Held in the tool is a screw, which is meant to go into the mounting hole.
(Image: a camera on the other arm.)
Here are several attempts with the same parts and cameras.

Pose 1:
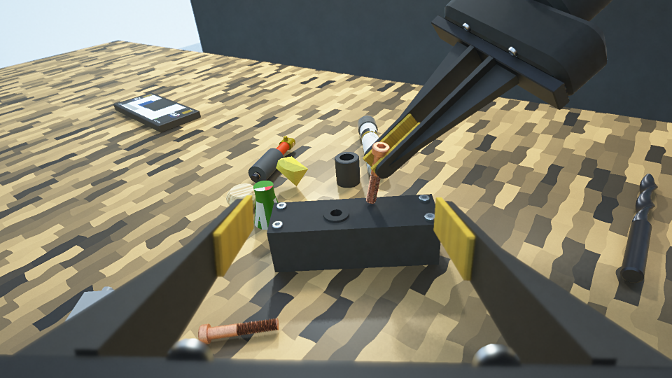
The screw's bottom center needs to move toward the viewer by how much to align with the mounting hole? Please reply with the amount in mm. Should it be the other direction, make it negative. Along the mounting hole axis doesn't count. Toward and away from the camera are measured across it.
9
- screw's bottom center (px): x=370, y=200
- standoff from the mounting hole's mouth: 1 mm

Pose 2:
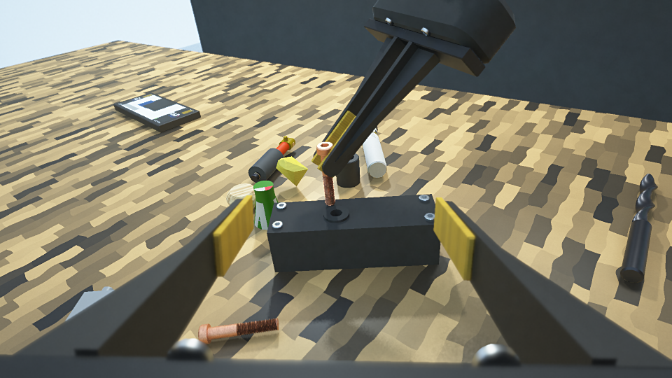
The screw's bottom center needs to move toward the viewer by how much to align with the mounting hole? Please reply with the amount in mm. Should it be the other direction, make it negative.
10
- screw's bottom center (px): x=330, y=203
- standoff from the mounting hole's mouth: 0 mm
